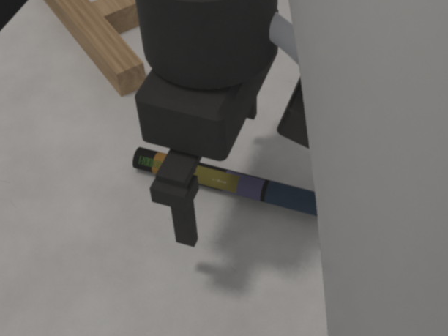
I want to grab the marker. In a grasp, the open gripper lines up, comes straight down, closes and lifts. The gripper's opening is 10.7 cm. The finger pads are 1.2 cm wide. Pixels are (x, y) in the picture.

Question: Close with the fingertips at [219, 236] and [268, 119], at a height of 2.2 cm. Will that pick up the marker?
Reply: No.
